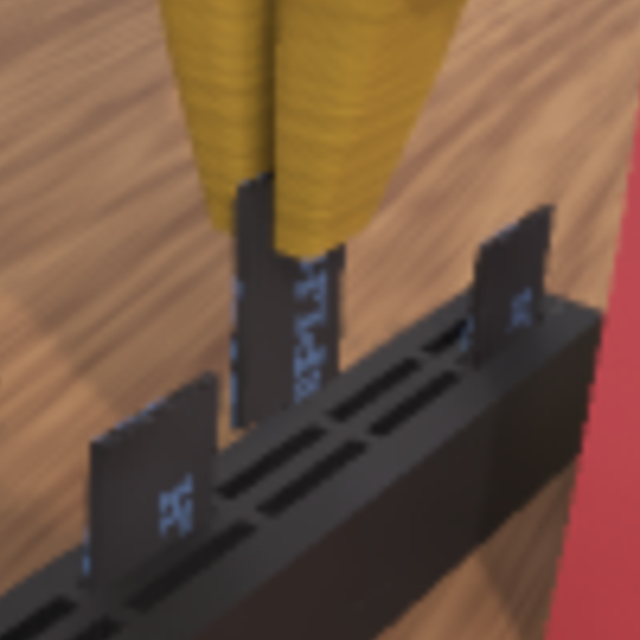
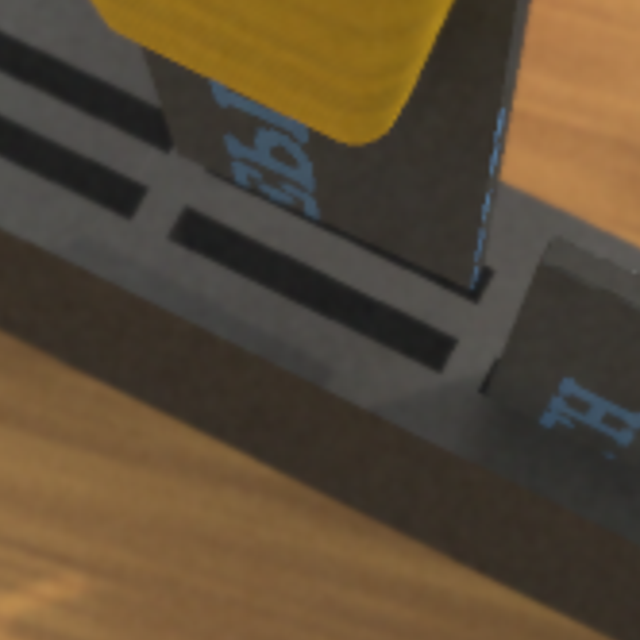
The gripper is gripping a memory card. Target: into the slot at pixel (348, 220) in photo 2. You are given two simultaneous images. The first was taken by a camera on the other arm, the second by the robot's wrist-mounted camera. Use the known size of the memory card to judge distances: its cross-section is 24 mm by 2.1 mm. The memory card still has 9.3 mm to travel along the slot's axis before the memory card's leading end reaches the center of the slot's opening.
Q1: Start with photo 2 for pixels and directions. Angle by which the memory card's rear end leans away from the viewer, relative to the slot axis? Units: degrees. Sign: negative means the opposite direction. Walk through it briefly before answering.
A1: Bottom at (328, 209)
10 mm back along its center line: (319, 126)
If it were straight, that would be at (332, 117)
The difference has a component of 8.6 px toward the viewer
At about 14.9 px/mm, that's 8.6 / 14.9 = 0.6 mm
Its rear end leans asin(0.6 / 10) = 3° that way, so its bottom points away from the viewer
Answer: -3

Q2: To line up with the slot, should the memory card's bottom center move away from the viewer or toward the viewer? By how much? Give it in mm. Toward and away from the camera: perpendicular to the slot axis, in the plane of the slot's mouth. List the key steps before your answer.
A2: Photo 2: bottom at (328, 209), slot at (348, 220)
Photo 1: bottom at (286, 403), slot at (314, 476)
Let g be the gap along the axis, d the offset away from photo 2's camera, and s the offset to the right in photo 2
s ≈ -1.6 mm
In photo 2 it looks 0.6 mm out along the axis: 0.52 g + 0.86 d + 0.01 s = 0.6
In photo 1 it looks 9.1 mm out along the axis: 0.87 g - 0.03 d - 0.48 s = 9.1
Solving: g = 9.4 mm, d = -5.0 mm
Answer: Away, 5.0 mm

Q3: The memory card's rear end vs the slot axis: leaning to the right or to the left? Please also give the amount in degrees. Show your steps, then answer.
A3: Bottom at (328, 209)
10 mm back along its center line: (319, 126)
If it were straight, that would be at (332, 117)
The difference has a component of 12.1 px to the left
At about 15.77 px/mm, that's 12.1 / 15.77 = 0.8 mm
Its rear end leans asin(0.8 / 10) = 5° that way, so its bottom points to the right
Answer: Left, 5°
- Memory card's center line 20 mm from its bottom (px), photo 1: (291, 257)
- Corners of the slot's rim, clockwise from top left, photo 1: (252, 509), (351, 438), (372, 446), (274, 518)
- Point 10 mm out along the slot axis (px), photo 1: (322, 409)
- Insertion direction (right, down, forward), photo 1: [-0.02, 0.86, 0.51]
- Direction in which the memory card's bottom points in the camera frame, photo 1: [0.02, 0.90, 0.43]
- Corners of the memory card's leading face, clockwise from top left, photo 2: (191, 131), (484, 264), (470, 290), (178, 156)
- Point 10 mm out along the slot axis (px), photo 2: (354, 141)
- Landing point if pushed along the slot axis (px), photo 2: (326, 276)
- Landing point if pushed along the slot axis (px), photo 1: (279, 465)
